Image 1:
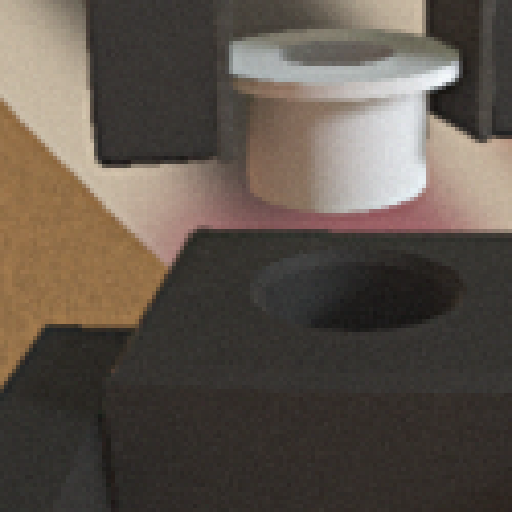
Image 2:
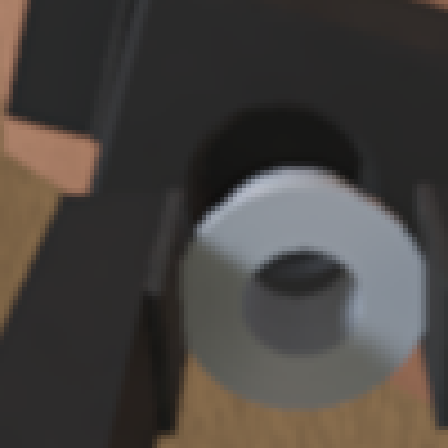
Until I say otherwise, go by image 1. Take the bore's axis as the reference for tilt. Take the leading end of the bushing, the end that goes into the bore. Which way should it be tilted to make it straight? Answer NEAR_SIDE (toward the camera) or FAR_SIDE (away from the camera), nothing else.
NEAR_SIDE

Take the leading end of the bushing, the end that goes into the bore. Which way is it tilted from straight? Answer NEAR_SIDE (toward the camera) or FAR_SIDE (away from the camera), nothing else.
FAR_SIDE

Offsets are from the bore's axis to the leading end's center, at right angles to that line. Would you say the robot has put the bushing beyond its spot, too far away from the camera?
Yes

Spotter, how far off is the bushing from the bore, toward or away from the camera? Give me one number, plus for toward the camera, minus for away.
-1.3 mm

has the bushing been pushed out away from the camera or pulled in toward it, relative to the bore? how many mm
pushed out away from the camera, 1.3 mm

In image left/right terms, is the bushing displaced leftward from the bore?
Yes
